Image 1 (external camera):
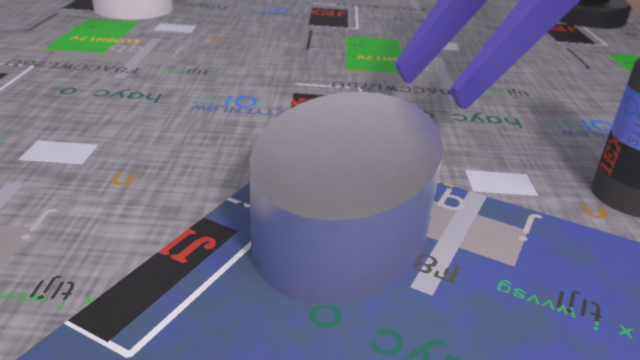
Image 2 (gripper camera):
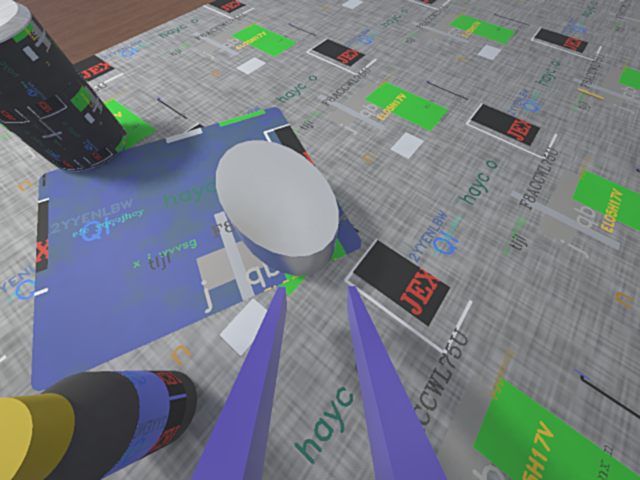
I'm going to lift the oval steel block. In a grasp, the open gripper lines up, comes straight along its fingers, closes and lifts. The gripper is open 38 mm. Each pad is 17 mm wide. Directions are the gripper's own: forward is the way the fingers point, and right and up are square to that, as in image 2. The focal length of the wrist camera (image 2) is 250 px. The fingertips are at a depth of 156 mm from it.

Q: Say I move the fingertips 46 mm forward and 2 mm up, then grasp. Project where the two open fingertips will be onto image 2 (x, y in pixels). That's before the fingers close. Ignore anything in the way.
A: (292, 259) and (340, 259)

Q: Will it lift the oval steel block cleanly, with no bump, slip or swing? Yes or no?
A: No

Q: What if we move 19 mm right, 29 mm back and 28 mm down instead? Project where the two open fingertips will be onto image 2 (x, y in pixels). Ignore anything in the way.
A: (317, 369) and (385, 367)

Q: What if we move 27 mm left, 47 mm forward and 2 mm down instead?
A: (259, 264) and (306, 263)
